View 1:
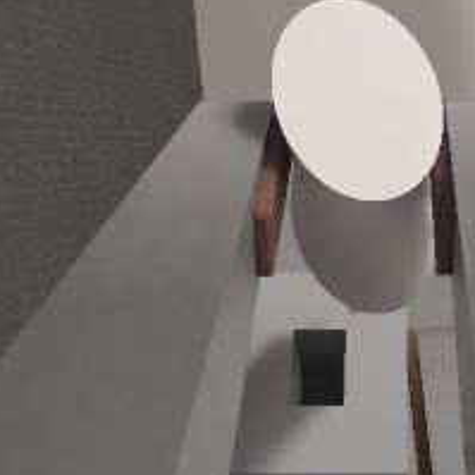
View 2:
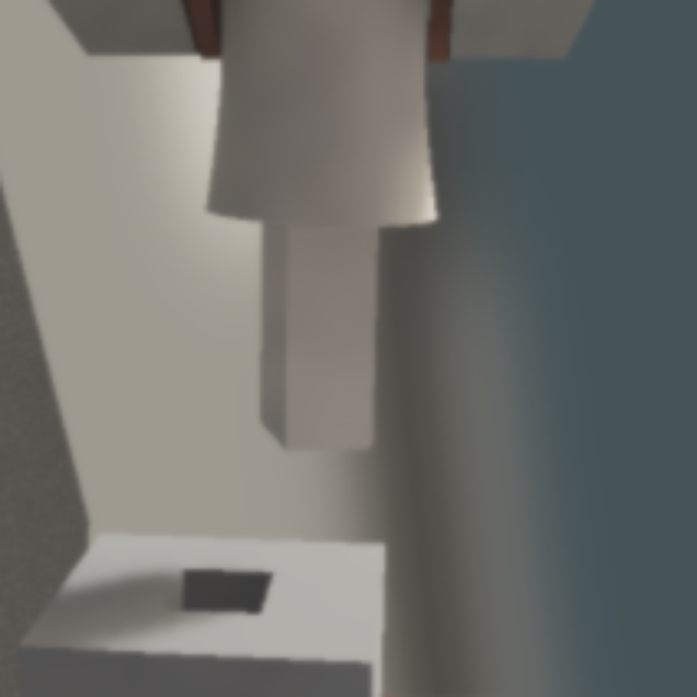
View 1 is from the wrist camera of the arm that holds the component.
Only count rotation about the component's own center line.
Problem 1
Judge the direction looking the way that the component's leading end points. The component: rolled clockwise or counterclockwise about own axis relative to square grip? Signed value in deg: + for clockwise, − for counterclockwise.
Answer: -17

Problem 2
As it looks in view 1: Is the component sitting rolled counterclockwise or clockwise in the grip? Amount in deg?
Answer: Counterclockwise, 17°

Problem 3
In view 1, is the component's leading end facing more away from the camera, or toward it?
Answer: Away
